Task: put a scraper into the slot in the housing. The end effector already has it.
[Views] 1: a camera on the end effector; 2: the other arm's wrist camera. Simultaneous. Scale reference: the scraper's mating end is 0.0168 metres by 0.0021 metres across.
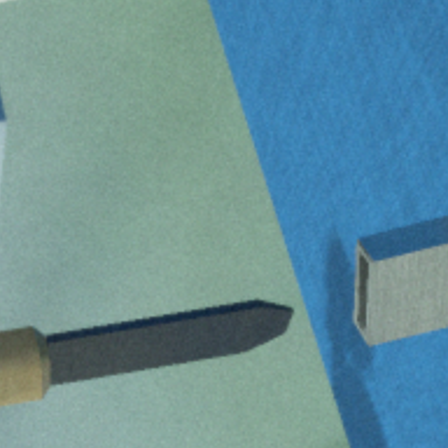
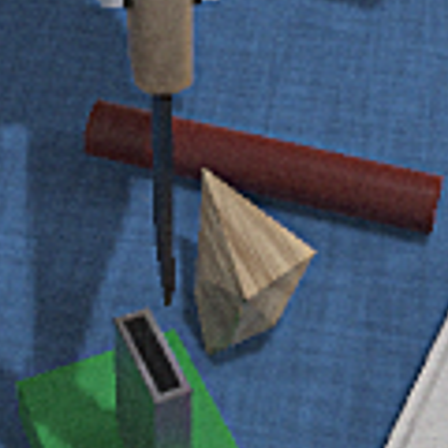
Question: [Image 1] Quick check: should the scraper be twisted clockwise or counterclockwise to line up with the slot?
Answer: counterclockwise
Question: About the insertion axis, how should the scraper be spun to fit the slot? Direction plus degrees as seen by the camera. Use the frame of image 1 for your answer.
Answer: CCW 16.0°
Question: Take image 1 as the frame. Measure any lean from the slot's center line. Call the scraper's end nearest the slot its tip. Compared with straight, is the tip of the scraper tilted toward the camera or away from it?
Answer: The tip is tilted 7.7° away from the camera.
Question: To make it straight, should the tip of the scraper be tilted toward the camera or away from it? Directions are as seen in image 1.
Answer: The tip should be tilted 7.7° toward the camera.
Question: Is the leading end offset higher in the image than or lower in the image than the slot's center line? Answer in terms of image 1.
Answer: Lower
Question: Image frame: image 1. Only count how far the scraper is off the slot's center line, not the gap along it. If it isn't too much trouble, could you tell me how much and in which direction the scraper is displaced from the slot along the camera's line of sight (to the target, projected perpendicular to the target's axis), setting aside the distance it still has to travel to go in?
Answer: 3 mm toward the camera
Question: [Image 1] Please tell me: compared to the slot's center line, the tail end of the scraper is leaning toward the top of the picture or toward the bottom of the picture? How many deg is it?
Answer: 4.2° up
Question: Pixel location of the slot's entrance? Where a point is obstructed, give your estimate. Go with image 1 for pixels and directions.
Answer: (361, 294)
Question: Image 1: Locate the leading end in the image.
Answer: (288, 320)
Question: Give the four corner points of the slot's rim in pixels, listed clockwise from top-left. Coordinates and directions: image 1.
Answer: (358, 250), (368, 264), (364, 335), (356, 321)
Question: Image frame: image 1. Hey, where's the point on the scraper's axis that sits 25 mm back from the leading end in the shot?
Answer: (170, 340)
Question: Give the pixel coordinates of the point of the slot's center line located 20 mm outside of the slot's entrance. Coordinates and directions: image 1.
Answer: (266, 317)
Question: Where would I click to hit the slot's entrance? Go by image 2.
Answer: (151, 352)
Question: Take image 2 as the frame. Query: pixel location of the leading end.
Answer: (164, 292)
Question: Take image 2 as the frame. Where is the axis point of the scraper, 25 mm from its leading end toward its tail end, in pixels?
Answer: (162, 190)
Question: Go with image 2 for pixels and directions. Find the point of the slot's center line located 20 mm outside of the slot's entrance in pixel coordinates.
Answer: (151, 288)
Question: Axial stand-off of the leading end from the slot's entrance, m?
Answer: 0.016 m
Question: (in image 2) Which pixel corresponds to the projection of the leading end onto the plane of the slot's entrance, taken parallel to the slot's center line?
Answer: (164, 344)
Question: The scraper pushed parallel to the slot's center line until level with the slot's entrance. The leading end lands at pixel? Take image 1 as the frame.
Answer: (368, 300)
